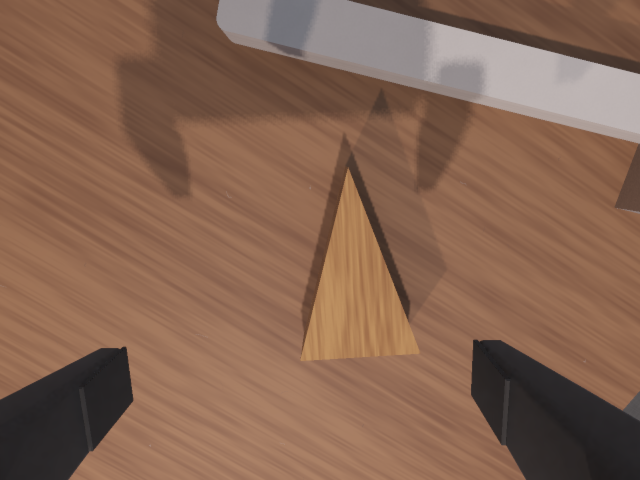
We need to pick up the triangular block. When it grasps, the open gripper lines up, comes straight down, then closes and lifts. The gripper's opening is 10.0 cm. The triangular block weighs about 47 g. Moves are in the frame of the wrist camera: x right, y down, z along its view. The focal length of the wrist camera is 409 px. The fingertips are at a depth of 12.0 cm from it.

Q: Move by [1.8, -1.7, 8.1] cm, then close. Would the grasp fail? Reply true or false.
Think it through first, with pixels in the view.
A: Open fingertips: [243, 286] and [447, 281]
Their height above the table: 1.7 cm
Way in: clear.
The fingers overlap it by 1.4 cm from their tips.
Width at the pads: 4.1 cm
Once gripped, the pads press on it about 20° from head-on.
Weight: about 47 g
Center of mass: [354, 287], 0.2 cm horizontally from the middle of where it's gripped
The pads can hold that.
Answer: false

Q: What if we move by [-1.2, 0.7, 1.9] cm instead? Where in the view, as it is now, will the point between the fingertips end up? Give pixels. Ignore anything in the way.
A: [266, 374]

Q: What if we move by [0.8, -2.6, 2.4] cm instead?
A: [325, 273]

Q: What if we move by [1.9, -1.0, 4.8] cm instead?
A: [351, 307]
